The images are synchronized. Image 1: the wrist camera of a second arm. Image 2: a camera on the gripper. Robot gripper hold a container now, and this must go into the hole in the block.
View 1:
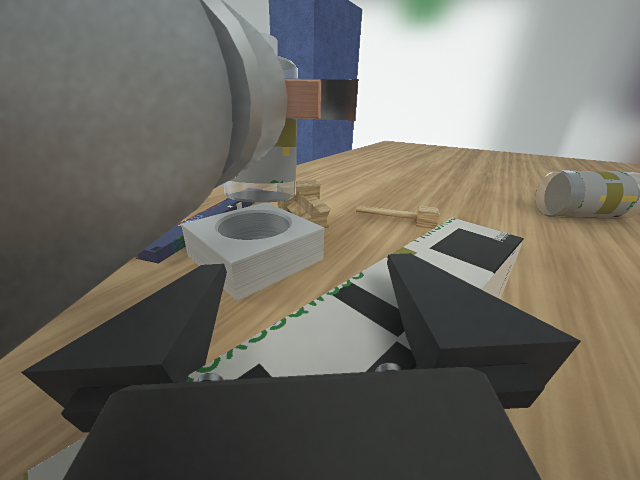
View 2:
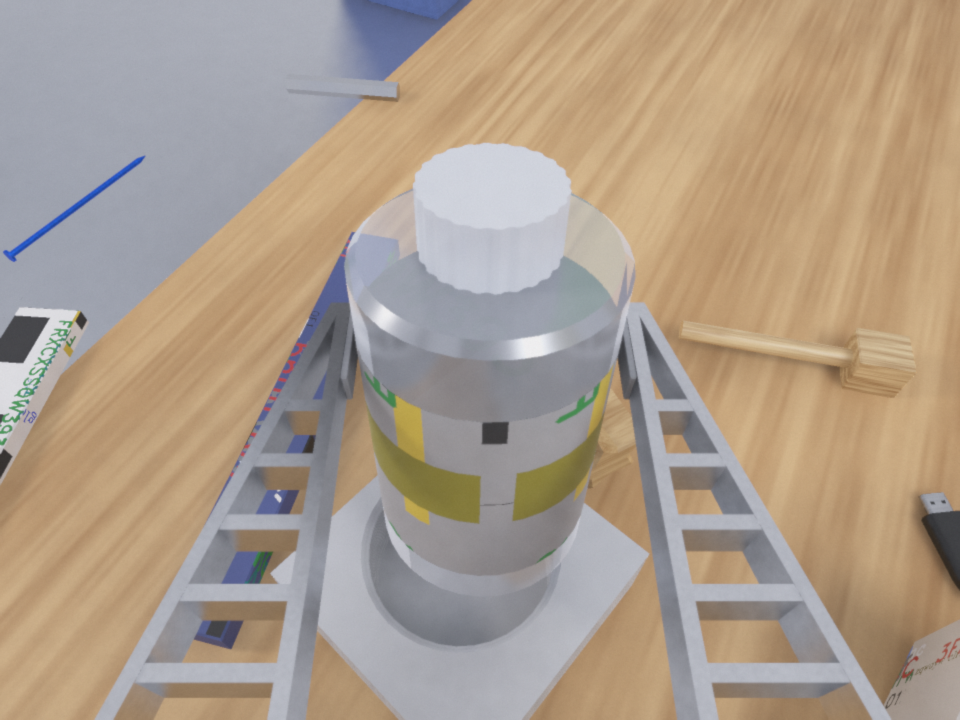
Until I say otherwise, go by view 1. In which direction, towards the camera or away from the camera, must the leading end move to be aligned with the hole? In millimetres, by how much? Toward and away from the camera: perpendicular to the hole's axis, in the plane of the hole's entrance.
Towards, 1.0 mm
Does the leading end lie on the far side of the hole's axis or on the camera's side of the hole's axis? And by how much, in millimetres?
Far side, 1.0 mm
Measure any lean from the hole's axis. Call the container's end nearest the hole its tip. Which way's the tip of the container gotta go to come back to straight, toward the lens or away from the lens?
Away
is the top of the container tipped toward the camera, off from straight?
no
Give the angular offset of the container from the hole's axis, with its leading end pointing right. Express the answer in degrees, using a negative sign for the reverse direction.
-3
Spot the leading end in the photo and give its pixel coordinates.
(260, 195)
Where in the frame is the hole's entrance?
(254, 223)
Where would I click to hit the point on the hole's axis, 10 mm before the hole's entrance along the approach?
(253, 209)
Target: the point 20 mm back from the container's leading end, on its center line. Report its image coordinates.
(260, 166)
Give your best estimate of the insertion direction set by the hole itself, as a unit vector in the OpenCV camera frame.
[-0.02, 0.89, 0.45]
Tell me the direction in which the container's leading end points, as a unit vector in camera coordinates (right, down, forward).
[-0.04, 0.94, 0.33]
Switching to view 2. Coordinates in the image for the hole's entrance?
(461, 546)
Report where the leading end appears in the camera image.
(482, 506)
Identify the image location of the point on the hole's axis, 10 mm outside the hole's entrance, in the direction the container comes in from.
(460, 531)
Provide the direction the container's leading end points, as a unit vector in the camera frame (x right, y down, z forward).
[-0.01, 0.70, 0.72]
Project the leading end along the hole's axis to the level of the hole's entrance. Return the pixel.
(481, 536)
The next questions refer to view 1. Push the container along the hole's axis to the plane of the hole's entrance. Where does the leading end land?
(262, 221)
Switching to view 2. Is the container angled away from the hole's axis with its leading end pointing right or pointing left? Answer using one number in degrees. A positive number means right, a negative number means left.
-1
